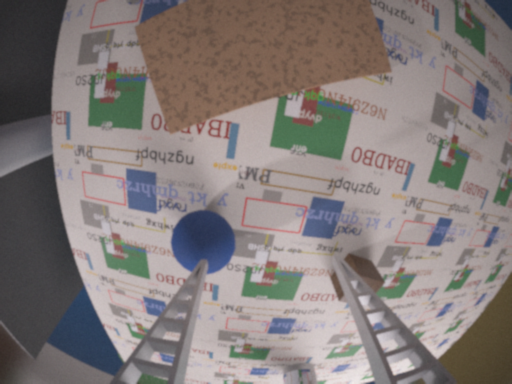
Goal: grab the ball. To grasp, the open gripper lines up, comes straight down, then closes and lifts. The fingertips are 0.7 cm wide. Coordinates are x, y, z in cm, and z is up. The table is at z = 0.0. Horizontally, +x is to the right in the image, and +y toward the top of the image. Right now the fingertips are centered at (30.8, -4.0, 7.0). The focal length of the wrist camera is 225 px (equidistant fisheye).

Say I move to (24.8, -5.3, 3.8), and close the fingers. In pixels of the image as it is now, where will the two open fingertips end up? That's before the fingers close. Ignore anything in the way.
(154, 247) and (254, 249)

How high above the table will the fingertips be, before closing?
3.8 cm

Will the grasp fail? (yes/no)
no

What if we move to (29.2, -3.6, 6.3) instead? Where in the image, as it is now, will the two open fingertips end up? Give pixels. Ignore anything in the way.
(187, 251) and (310, 249)

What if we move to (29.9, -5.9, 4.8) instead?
(203, 262) and (311, 260)

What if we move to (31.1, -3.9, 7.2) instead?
(210, 263) and (336, 258)

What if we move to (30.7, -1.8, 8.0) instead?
(199, 246) and (340, 242)

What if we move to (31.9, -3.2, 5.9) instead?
(222, 246) and (342, 241)

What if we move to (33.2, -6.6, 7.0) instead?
(240, 287) and (352, 280)

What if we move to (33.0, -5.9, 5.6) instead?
(238, 268) and (346, 262)

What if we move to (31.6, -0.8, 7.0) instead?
(213, 226) and (350, 222)
